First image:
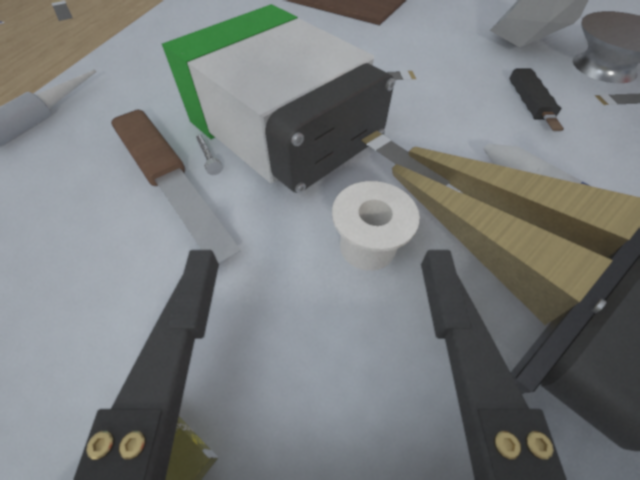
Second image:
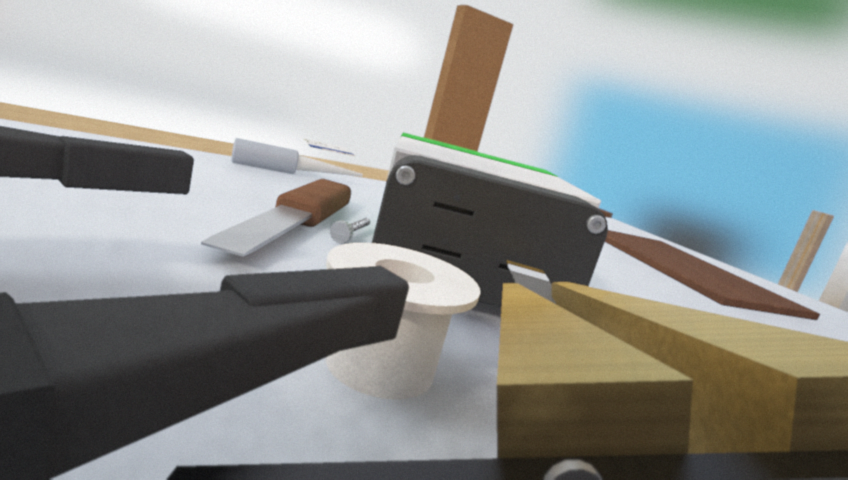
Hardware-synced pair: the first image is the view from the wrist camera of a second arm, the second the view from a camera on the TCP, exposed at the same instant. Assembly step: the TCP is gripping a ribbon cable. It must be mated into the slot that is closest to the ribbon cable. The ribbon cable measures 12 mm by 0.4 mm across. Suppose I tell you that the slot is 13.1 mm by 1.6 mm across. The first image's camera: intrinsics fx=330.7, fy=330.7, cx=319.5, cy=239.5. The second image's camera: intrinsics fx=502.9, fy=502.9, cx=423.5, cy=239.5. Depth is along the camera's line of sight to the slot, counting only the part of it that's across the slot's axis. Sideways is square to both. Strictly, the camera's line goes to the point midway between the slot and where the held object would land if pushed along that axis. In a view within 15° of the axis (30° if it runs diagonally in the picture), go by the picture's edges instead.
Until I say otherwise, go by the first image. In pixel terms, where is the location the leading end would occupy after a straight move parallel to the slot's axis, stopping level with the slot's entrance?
[359, 129]
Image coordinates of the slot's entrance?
[359, 135]
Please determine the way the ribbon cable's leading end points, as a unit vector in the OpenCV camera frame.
[-0.67, -0.62, 0.41]
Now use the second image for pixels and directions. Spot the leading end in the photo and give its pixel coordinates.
[524, 265]
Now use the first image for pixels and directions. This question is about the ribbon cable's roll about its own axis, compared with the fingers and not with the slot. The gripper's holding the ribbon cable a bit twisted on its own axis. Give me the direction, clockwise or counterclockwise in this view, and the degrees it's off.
Clockwise, 18°
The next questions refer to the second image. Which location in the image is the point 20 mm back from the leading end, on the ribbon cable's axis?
[536, 288]
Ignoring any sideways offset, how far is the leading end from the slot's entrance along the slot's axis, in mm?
6.9 mm
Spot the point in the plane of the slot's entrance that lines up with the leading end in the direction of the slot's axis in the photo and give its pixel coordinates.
[520, 259]
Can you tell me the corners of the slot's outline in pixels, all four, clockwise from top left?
[500, 263], [538, 273], [536, 277], [498, 268]
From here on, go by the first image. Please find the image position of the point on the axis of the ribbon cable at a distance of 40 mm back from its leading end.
[430, 177]
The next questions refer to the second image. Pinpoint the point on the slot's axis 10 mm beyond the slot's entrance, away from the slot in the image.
[524, 281]
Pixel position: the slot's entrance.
[518, 270]
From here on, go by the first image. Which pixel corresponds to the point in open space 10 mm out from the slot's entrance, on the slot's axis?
[373, 144]
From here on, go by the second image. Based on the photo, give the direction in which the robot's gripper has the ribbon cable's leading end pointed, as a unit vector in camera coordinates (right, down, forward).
[0.03, -0.26, 0.96]
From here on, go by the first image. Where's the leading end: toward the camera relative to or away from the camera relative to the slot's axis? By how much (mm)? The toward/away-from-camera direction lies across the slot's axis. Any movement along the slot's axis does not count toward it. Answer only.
toward, 3.2 mm
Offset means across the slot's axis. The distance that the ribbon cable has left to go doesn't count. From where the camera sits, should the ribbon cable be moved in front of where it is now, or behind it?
behind
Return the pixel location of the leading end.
[369, 135]
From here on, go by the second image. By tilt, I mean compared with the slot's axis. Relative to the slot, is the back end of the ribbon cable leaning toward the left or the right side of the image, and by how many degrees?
Toward the left side, 2 degrees
